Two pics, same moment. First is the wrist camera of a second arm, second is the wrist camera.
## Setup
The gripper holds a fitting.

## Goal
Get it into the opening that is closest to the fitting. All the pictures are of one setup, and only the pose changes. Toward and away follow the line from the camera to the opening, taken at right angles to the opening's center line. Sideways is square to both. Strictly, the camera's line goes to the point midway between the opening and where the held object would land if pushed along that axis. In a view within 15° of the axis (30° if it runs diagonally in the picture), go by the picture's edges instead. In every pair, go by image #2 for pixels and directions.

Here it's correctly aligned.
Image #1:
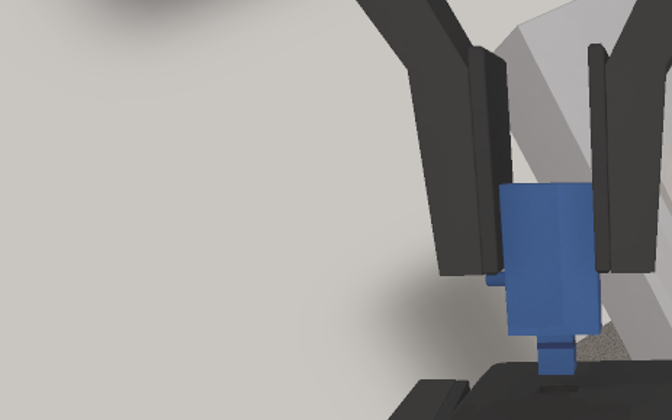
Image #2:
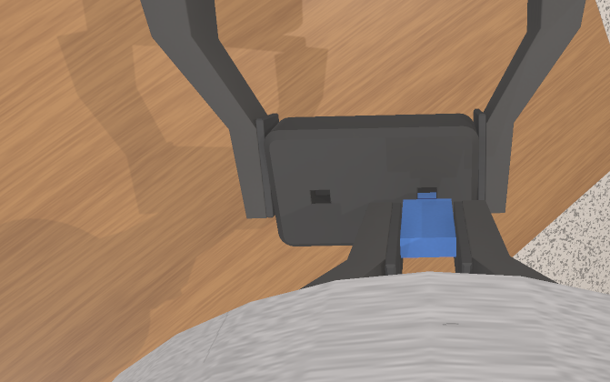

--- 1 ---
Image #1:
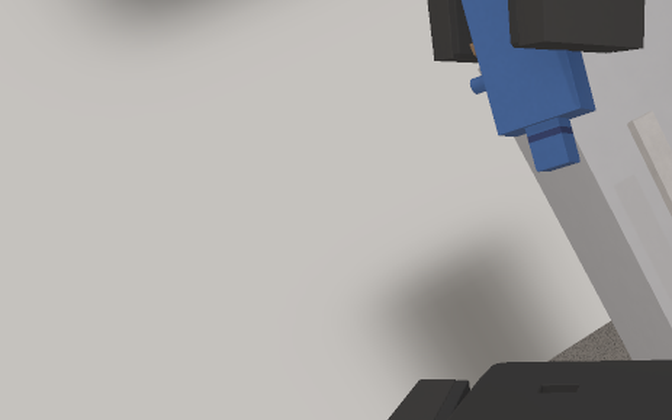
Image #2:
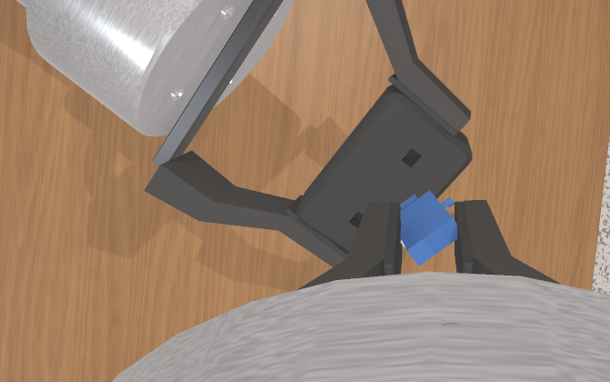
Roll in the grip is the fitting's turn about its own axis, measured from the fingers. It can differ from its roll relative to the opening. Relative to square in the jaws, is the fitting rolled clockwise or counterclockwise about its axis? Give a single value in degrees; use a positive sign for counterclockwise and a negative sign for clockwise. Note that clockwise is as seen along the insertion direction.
32
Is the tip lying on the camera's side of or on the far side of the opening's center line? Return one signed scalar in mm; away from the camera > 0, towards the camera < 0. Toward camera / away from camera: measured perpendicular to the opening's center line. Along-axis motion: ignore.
1.7
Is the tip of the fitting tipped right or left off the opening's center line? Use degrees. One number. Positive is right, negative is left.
-13
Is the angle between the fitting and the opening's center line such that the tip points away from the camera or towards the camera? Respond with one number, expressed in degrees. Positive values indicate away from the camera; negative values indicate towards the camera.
7
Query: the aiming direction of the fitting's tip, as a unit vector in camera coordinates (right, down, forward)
[-0.24, -0.31, 0.92]

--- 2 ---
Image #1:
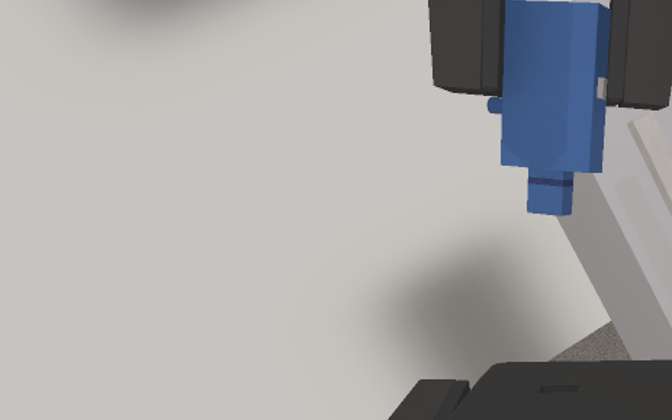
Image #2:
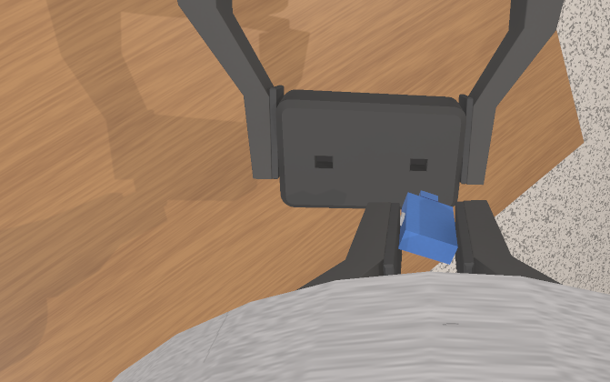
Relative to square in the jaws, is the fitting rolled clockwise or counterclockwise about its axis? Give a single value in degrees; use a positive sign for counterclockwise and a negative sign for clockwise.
-21
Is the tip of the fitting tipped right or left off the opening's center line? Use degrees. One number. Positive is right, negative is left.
5
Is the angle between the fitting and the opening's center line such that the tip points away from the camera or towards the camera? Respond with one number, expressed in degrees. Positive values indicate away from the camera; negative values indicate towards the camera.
2
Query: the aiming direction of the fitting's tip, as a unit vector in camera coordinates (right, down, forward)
[-0.01, -0.42, 0.91]

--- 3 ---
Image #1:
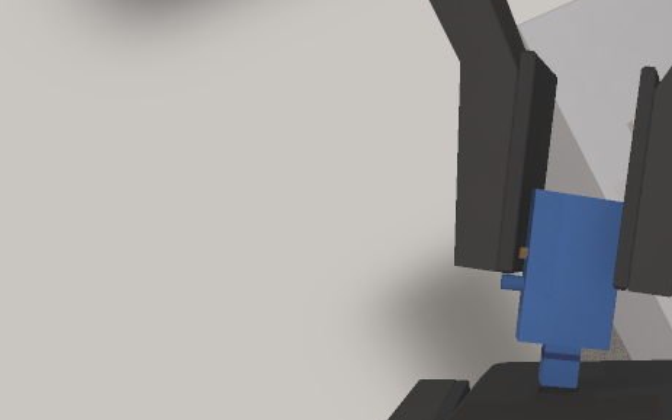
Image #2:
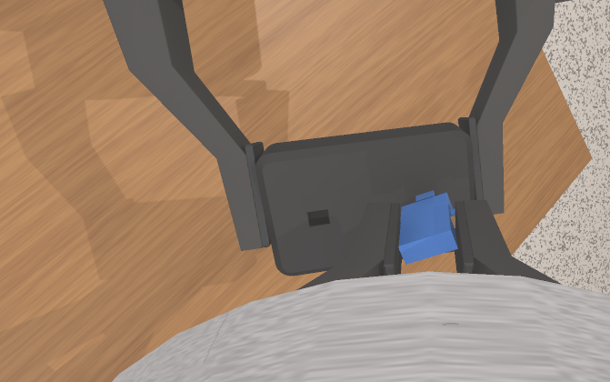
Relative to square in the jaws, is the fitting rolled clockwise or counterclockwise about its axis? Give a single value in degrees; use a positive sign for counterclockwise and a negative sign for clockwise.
18
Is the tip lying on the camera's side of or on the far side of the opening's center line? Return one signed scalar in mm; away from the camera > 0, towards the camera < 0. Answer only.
-1.8
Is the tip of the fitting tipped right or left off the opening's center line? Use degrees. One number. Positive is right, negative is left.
10
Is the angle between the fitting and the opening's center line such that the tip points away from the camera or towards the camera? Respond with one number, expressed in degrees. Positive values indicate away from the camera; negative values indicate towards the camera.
-2
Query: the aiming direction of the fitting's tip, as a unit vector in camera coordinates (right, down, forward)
[-0.01, -0.42, 0.91]

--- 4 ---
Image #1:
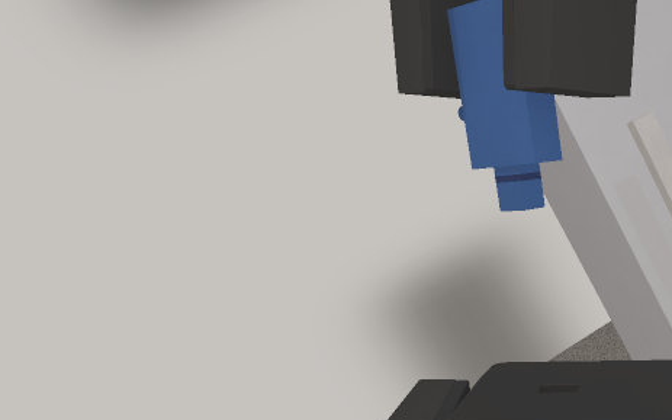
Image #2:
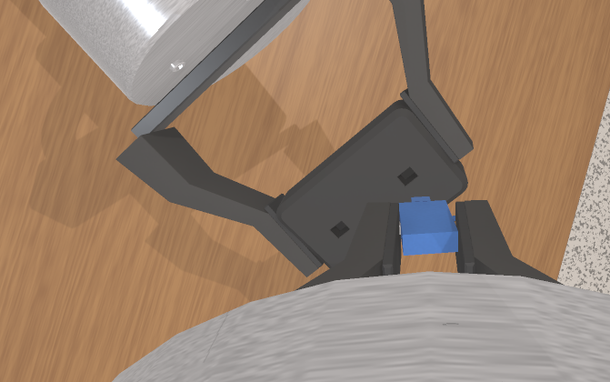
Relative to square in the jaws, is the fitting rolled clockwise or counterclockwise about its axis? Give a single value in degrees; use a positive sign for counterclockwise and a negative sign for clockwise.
0
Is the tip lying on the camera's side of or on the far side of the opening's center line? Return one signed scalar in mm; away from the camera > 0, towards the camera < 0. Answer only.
-2.0
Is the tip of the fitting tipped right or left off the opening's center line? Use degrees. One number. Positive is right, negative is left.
-4
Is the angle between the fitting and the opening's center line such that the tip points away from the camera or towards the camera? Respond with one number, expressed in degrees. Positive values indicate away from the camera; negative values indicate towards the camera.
3
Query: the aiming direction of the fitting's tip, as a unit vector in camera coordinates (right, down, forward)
[-0.10, -0.34, 0.94]
